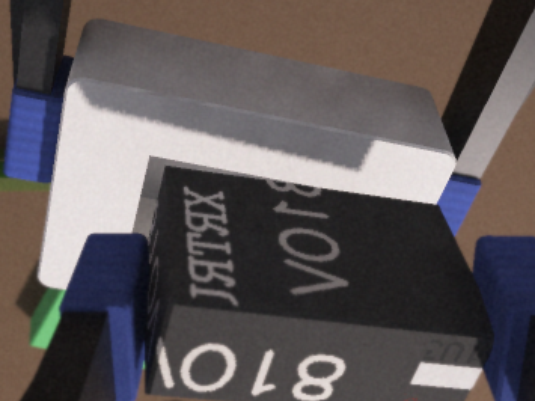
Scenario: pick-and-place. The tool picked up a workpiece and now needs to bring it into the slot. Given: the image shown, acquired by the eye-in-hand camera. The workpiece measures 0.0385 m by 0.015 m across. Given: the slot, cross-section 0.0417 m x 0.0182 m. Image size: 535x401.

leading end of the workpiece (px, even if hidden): (291, 226)
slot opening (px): (269, 225)
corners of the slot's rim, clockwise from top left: (149, 155), (413, 205), (374, 286), (129, 244)
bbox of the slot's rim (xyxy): [129, 155, 413, 286]
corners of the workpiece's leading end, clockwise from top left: (168, 166), (432, 204), (399, 279), (149, 249)
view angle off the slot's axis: 41 deg
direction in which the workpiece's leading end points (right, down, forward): [-0.10, -0.55, 0.83]
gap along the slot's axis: 12.1 mm
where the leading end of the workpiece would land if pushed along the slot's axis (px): (286, 173)
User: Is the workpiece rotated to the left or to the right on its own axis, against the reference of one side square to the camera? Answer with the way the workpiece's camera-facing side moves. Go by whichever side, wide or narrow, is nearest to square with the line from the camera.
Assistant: right
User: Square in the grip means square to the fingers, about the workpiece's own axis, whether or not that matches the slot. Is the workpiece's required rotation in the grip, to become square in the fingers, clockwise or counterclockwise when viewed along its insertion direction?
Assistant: Counterclockwise
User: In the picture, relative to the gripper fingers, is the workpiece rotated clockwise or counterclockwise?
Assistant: It's rotated clockwise.
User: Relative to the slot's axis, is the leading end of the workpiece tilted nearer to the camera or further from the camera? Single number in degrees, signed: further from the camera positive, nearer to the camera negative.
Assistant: 2
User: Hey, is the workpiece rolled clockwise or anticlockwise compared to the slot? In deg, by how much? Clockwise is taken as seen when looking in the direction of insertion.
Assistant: 0 deg
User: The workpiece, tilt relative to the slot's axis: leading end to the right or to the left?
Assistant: left
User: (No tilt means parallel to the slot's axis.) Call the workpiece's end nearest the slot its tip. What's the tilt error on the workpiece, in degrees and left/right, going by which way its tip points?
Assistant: 5° left
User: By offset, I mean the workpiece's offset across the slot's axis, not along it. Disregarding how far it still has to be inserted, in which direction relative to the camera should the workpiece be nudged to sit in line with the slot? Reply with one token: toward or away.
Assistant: away
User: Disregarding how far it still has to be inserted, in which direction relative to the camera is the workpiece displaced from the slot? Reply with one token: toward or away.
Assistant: toward
